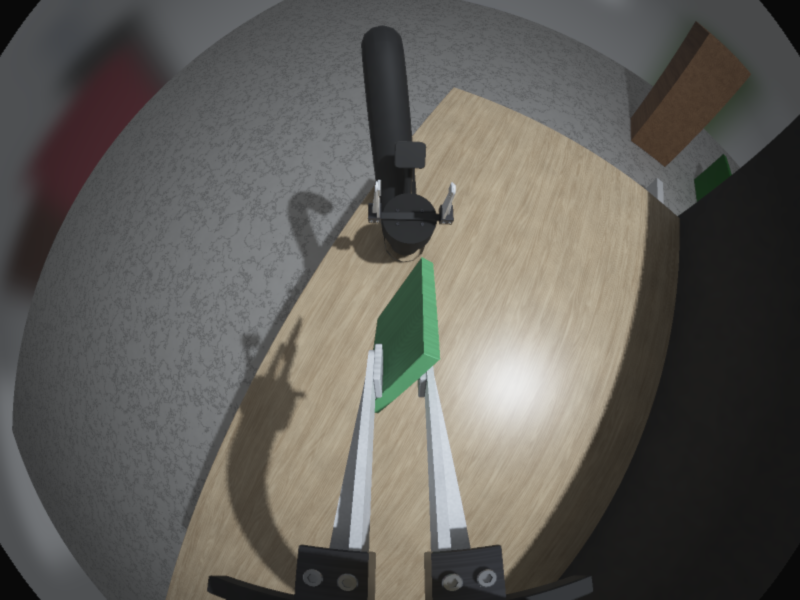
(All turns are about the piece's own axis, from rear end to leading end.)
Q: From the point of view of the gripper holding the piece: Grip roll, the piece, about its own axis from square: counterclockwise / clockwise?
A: Clockwise

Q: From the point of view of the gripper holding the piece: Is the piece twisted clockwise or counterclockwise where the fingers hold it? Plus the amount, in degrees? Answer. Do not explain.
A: Clockwise, 29°

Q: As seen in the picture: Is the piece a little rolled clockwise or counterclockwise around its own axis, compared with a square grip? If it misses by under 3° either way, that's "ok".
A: Clockwise

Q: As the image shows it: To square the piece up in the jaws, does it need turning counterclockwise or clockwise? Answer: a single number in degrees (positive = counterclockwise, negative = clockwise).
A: 29
